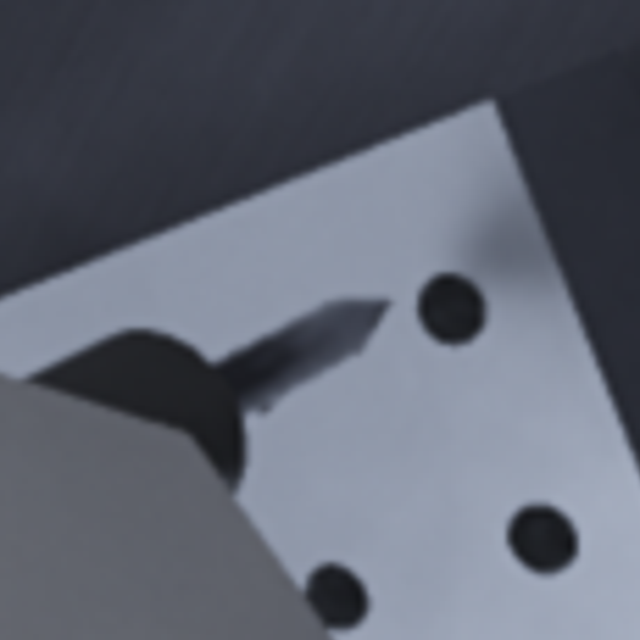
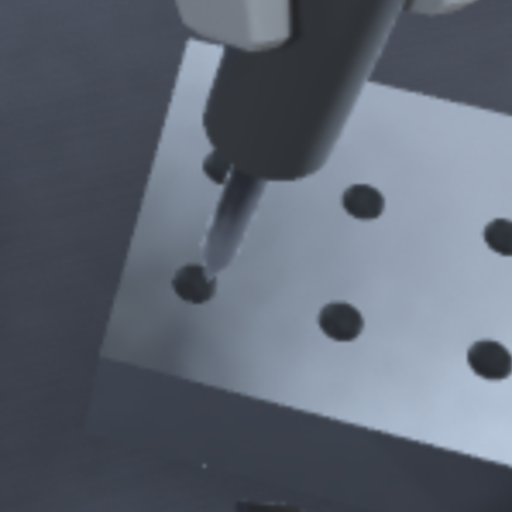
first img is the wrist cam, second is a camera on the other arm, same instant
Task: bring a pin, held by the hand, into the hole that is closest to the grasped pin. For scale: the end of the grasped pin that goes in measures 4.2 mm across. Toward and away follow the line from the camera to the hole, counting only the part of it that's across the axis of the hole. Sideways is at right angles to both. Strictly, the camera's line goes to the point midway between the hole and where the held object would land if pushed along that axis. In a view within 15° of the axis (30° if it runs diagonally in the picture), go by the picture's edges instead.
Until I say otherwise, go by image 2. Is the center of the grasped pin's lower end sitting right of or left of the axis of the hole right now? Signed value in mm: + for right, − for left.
1.3
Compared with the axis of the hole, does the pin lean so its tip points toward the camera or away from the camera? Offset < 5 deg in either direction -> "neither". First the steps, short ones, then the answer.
If it were straight, the pin would be seen about 31° from end-on
It's seen about 33° from end-on
Its back end leans 33 - 31 = 2° away from the camera, so its tip points toward the camera
Final answer: neither
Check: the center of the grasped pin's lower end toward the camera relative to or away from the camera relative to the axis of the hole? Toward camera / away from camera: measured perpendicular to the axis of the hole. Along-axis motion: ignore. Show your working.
Image 2: tip at (208, 278), hole at (195, 283)
Image 1: tip at (387, 302), hole at (451, 309)
Let g be the gap along the axis, d the offset away from image 2's camera, and s the offset to the right in image 2
s ≈ 1.3 mm
In image 2 it looks 1.0 mm out along the axis: 0.51 g + 0.86 d - 0.01 s = 1.0
In image 1 it looks -2.4 mm across the axis (down is positive): 0.99 d - 0.15 s = -2.4
Solving: g = 5.7 mm, d = -2.2 mm
Final answer: Toward
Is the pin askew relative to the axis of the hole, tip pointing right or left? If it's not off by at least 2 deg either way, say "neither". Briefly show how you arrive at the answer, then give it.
Tip at (208, 278)
30 mm back along its center line: (271, 121)
If it were straight, that would be at (253, 125)
The difference has a component of 16.4 px right
At about 10.46 px/mm, that's 16.4 / 10.46 = 1.6 mm
Its back end leans asin(1.6 / 30) = 3° that way, so its tip points left
Final answer: Left
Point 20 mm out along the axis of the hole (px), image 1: (314, 379)
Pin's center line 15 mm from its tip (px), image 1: (274, 364)
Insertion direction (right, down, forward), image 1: [0.64, -0.28, 0.72]
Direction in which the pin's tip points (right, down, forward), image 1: [0.66, -0.32, 0.68]
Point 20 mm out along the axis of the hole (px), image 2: (221, 191)
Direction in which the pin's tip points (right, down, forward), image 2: [-0.10, 0.55, 0.83]
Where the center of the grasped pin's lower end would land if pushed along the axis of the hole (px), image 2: (200, 302)
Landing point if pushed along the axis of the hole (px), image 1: (424, 284)
